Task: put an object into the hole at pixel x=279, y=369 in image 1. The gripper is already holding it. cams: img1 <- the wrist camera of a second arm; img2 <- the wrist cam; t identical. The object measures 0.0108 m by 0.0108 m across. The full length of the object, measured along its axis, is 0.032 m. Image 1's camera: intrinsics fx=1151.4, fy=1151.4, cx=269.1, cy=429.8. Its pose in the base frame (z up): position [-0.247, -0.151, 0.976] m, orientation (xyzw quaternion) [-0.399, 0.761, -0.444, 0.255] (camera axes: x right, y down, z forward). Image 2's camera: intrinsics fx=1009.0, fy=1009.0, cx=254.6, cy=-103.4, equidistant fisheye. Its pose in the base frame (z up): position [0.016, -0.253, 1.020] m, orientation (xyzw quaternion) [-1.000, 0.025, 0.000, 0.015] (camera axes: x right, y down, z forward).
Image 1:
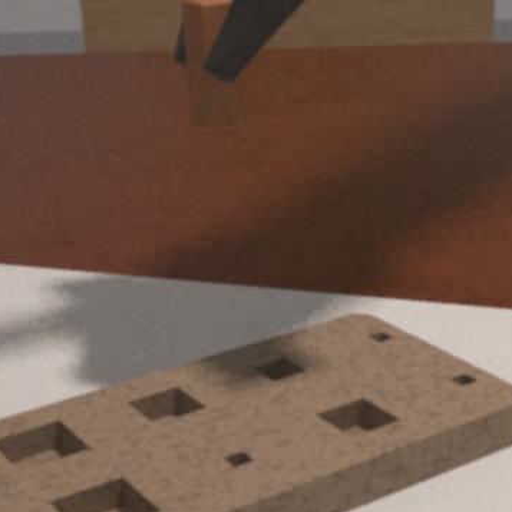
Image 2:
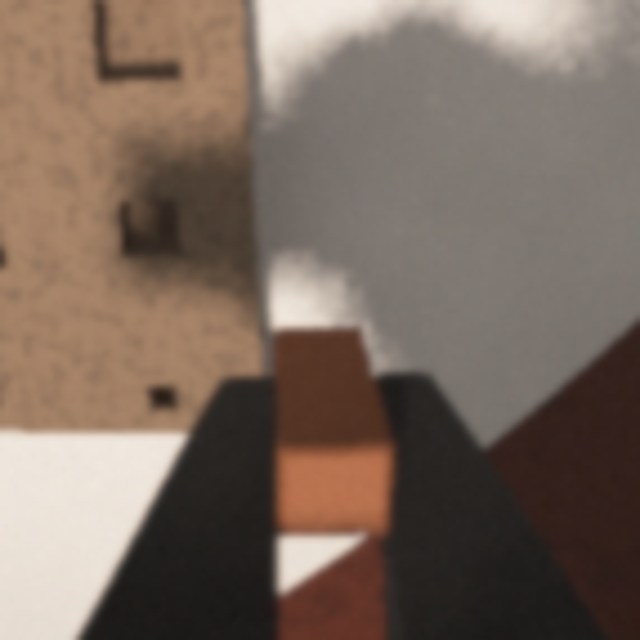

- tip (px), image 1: (217,125)
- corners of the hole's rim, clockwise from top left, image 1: (251,367), (284,357), (307,370), (273,381)
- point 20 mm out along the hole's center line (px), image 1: (277,301)
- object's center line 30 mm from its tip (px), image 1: (211,7)
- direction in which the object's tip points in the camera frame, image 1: [0.03, 0.88, 0.48]
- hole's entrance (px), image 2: (149,228)
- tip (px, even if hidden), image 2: (316,363)
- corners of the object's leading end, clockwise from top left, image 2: (278,330), (355,329), (353,395), (278,397)
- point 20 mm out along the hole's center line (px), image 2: (137,262)
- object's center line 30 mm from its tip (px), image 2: (333,485)
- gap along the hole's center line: 62 mm
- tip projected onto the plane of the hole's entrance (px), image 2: (296,224)
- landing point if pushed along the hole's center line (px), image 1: (229,337)
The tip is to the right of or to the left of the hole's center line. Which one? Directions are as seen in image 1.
left
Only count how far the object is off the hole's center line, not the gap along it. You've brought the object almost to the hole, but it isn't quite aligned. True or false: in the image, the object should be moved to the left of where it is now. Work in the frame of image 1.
False
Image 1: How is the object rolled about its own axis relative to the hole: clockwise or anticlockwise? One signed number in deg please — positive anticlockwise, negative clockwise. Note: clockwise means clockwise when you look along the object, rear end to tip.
-3
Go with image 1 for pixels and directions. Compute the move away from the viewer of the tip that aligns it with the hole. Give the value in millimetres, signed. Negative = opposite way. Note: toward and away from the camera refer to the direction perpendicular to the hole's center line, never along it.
-23
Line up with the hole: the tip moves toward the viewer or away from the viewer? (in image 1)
toward
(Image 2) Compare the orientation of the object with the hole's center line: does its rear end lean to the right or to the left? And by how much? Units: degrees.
0°
